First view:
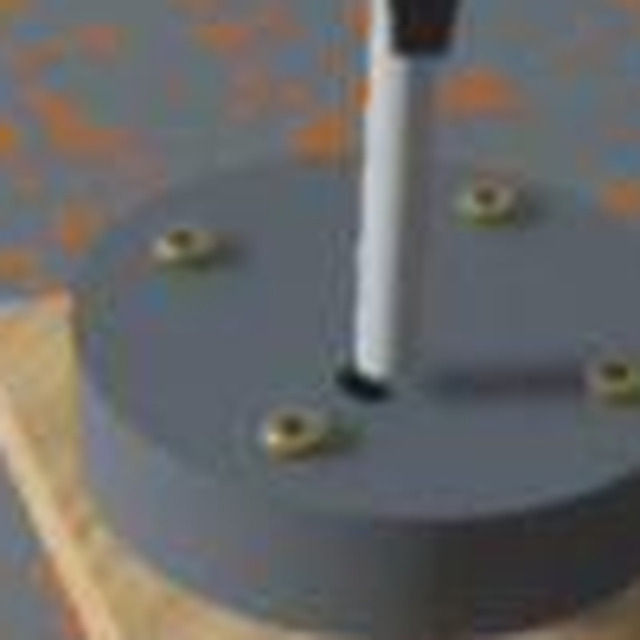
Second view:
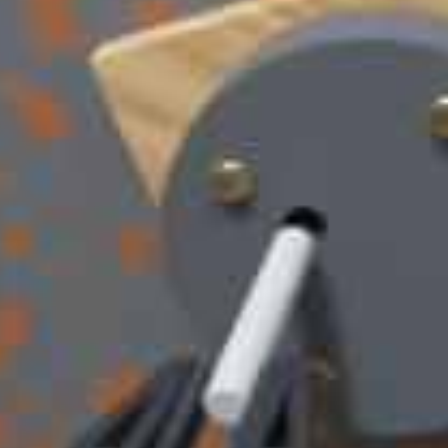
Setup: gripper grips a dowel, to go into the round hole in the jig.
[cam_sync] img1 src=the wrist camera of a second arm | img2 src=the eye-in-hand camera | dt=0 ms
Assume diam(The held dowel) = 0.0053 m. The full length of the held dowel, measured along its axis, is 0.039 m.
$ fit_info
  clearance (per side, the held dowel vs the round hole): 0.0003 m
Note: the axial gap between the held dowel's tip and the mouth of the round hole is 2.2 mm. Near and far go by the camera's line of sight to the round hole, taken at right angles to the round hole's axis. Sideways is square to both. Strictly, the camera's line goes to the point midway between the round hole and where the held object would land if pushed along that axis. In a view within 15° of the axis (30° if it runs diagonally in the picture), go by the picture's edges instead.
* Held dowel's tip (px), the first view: (388, 366)
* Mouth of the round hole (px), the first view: (370, 383)
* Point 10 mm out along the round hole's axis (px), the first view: (375, 281)
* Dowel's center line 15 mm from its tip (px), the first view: (397, 209)
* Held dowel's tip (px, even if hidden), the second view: (295, 244)
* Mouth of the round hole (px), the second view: (304, 227)
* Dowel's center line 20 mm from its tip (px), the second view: (263, 319)
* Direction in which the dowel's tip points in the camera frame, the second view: [0.00, -0.37, 0.93]
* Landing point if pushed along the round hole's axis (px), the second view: (298, 237)
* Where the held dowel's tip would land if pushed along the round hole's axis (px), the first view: (387, 388)
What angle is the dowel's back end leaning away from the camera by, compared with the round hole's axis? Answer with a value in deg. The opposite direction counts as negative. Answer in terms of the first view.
0
